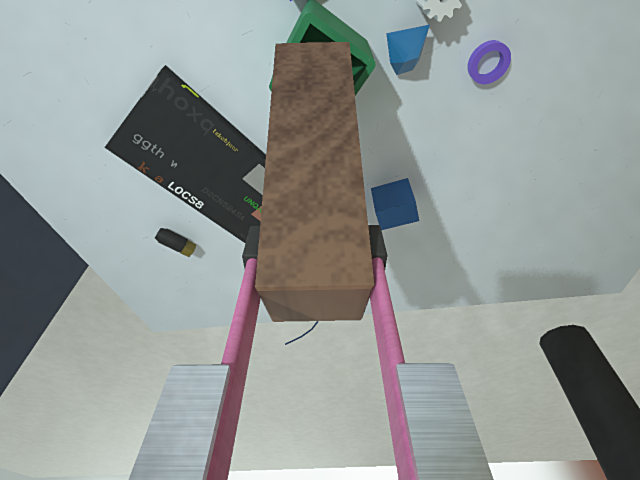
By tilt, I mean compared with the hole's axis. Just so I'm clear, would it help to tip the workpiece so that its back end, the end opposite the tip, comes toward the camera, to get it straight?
Yes
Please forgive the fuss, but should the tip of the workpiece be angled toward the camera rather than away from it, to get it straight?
No
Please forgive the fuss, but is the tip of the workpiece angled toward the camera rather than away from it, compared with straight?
Yes
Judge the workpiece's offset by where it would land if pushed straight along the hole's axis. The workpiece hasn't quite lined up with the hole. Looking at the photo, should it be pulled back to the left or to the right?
It should be pulled back to the right.
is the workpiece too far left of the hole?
yes
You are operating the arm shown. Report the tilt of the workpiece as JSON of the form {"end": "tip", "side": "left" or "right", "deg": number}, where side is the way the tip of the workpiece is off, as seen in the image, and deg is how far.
{"end": "tip", "side": "left", "deg": 2}
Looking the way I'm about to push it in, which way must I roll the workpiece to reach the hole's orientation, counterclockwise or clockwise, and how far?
Clockwise, 33°.
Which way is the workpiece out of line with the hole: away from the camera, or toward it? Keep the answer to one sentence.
It is out of line toward the camera.
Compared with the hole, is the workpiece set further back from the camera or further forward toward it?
Further forward
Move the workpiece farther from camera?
Yes
